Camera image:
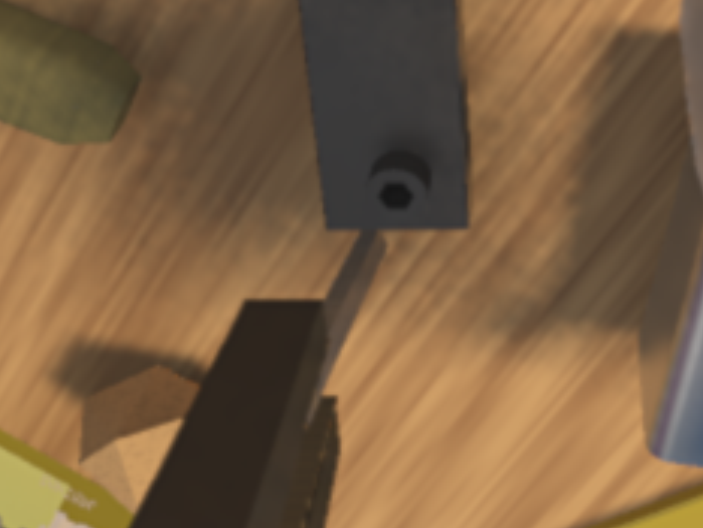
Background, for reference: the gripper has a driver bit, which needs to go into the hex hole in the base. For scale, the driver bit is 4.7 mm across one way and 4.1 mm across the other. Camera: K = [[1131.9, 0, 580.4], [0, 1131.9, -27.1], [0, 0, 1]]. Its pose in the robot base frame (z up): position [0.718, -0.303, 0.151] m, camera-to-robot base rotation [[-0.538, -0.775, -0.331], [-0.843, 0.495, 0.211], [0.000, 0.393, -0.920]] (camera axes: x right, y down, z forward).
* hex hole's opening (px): (395, 196)
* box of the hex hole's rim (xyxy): [378, 182, 413, 209]
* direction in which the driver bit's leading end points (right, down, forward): [-0.01, -0.12, 0.99]
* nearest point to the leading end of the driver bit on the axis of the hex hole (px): (375, 272)
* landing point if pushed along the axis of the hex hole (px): (391, 169)
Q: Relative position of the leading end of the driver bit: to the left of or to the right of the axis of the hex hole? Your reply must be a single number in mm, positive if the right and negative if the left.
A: -1.6
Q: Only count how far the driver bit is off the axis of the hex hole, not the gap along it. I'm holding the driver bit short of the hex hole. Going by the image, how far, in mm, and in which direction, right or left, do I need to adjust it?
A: 1.6 mm, right
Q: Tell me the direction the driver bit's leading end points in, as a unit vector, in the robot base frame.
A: [-0.23, 0.15, -0.96]
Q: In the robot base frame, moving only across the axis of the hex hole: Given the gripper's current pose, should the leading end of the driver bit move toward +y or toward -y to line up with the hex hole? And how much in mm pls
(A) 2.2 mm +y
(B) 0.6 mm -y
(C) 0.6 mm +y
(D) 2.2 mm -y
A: A
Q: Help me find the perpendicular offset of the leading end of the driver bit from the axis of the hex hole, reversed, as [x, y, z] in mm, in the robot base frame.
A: [-4.0, 2.2, 0.0]
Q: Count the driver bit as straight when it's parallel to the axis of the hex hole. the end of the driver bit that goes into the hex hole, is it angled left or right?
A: right
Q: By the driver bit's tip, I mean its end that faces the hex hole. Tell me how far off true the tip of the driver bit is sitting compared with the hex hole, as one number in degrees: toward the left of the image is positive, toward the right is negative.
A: -4°
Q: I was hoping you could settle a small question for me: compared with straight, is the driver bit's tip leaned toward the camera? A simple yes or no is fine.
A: No
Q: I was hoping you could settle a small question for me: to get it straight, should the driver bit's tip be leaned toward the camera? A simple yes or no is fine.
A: Yes
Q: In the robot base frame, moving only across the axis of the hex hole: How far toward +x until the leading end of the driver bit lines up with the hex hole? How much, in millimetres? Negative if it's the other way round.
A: -4.0
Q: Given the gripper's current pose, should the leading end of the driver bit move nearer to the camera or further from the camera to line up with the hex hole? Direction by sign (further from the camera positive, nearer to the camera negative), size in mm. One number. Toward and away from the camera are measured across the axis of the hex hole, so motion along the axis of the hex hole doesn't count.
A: 4.2
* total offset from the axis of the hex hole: 4.5 mm
